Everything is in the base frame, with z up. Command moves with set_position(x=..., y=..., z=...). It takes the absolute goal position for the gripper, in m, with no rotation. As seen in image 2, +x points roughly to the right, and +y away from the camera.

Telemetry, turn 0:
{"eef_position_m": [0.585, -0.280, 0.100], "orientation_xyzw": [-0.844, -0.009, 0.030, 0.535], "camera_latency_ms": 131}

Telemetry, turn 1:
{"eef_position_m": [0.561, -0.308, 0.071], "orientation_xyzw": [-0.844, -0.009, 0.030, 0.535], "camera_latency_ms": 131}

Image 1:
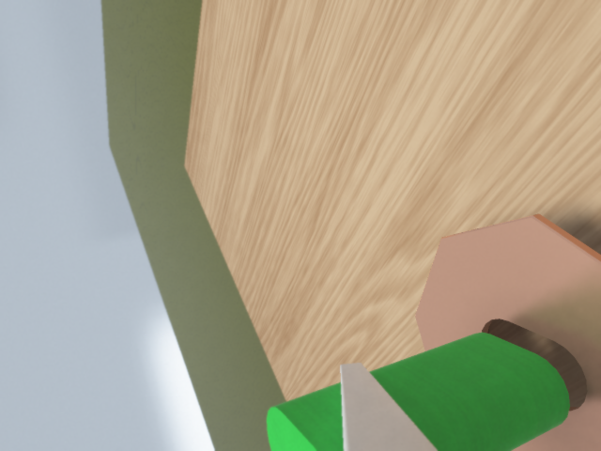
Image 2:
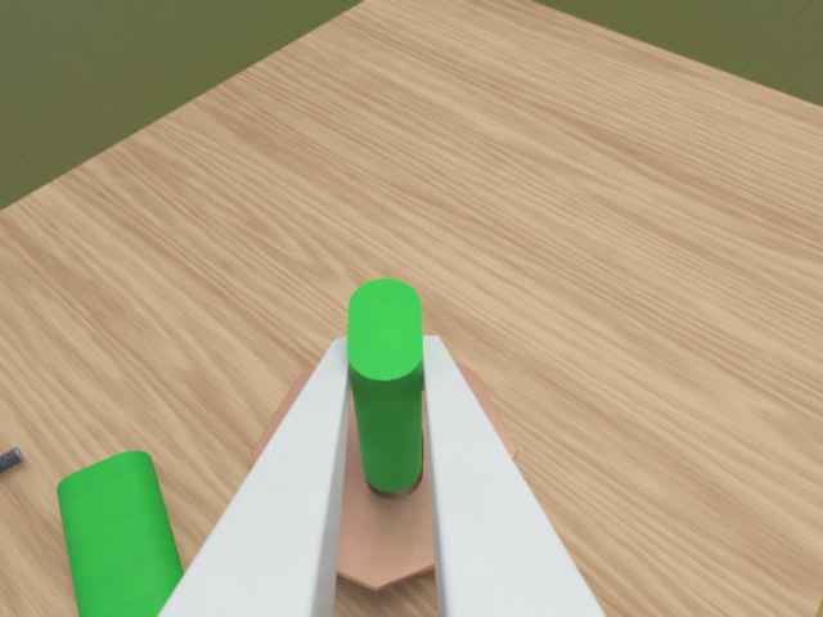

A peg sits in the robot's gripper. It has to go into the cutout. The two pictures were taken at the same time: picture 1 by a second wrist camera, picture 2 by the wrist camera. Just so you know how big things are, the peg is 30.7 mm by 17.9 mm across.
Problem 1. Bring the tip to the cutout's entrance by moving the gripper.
set_position(x=0.561, y=-0.306, z=0.063)
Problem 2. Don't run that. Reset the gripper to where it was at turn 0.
set_position(x=0.585, y=-0.280, z=0.100)
